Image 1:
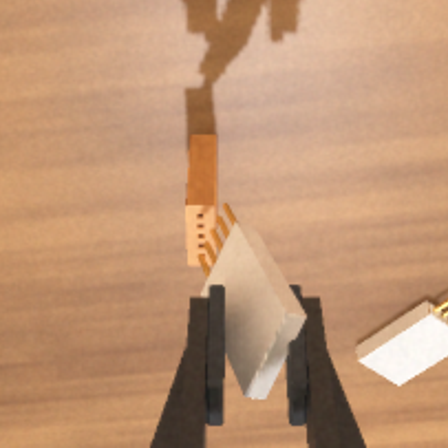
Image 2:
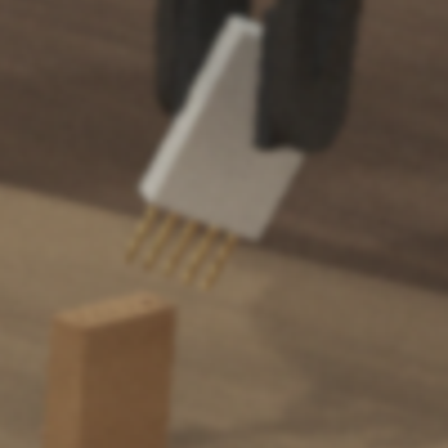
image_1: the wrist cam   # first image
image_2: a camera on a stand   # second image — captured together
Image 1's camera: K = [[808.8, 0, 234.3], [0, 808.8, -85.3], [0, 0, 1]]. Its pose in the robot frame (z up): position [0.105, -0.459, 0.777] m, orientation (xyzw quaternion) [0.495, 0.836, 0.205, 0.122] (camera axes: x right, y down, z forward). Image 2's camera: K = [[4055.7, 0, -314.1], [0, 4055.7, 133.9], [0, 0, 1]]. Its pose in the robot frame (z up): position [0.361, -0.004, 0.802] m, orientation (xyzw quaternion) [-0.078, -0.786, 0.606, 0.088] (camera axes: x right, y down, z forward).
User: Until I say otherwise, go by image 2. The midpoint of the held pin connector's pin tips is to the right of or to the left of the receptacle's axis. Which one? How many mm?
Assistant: right, 5 mm
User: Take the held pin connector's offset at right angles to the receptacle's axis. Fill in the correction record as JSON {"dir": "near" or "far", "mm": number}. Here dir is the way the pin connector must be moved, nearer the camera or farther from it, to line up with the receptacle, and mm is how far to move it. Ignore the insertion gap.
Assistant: {"dir": "near", "mm": 3}
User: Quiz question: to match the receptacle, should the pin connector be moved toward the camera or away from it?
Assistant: Toward it
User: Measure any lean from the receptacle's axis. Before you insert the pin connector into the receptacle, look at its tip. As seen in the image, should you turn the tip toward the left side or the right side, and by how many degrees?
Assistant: The right side, 23 degrees
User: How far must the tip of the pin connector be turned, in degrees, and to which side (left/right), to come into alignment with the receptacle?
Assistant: 23 degrees, right
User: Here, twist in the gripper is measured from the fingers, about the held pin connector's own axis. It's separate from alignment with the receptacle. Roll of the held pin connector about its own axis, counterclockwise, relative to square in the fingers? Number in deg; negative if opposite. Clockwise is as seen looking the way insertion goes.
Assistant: -26
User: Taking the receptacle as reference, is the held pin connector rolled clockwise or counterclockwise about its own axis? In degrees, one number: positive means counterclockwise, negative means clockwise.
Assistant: -29
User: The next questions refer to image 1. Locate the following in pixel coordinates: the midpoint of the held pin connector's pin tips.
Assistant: (212, 230)
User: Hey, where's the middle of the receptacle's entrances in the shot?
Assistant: (201, 236)
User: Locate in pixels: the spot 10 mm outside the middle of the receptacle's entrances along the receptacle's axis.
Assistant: (198, 284)
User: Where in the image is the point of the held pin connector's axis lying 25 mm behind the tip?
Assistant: (263, 332)
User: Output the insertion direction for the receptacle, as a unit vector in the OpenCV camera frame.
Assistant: [0.00, -0.46, 0.89]
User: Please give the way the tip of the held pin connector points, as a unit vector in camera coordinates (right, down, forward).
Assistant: [-0.32, -0.24, 0.92]
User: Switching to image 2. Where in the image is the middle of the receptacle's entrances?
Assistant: (115, 309)
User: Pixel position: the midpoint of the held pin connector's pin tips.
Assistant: (165, 276)
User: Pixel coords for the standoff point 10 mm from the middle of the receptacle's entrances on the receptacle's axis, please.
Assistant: (121, 222)
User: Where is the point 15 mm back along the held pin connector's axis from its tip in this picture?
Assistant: (228, 160)
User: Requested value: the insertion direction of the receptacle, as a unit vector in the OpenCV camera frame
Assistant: [-0.04, 0.97, 0.25]
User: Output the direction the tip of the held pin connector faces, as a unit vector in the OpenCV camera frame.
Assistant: [-0.42, 0.85, 0.32]
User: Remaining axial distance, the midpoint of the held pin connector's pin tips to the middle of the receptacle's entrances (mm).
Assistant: 3 mm
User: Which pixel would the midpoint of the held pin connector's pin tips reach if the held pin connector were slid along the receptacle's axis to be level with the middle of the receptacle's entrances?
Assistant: (163, 306)
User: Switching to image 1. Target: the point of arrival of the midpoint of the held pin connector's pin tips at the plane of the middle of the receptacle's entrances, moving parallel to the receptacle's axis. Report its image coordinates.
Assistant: (213, 214)
